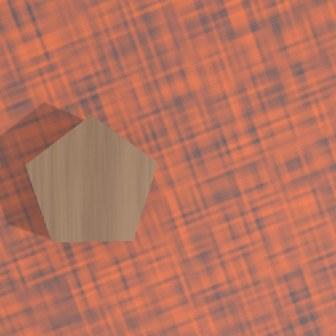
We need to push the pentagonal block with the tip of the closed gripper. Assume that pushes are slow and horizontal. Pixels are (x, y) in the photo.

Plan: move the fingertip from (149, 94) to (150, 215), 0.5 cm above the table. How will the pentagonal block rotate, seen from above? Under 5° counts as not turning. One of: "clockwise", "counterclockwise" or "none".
clockwise
